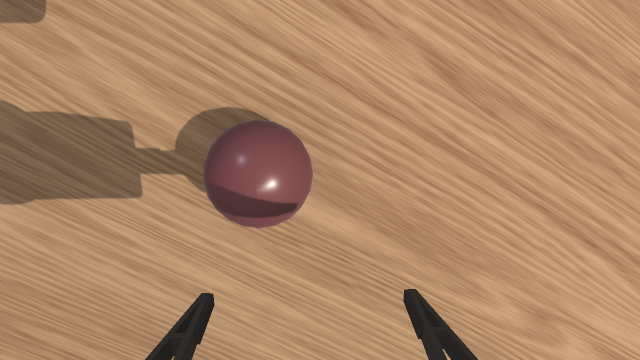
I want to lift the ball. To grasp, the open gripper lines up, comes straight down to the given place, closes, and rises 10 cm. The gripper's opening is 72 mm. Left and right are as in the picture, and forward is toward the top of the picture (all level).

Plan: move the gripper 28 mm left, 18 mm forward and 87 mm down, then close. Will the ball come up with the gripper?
Yes.

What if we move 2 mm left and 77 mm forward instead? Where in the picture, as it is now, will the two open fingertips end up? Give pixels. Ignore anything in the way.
[186, 91] and [415, 90]

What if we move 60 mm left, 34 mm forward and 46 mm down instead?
[99, 175] and [256, 173]

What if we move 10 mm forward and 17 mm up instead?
[198, 305] and [418, 300]

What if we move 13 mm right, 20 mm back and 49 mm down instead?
[265, 272] and [402, 270]
